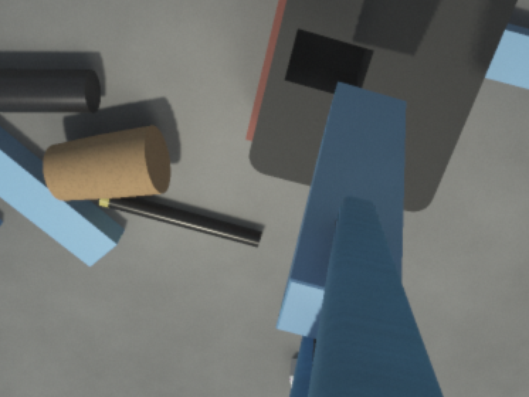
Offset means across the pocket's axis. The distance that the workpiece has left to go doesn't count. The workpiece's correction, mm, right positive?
-11.0 mm

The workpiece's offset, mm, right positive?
11.0 mm

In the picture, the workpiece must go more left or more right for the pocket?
More left

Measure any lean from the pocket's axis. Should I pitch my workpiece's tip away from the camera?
Yes.

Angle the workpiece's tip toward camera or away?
away

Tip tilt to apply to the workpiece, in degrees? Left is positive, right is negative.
+4.8°

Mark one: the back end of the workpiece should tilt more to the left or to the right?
right

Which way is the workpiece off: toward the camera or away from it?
Away from the camera, 3.0 mm.

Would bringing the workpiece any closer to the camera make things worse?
No

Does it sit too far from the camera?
Yes.
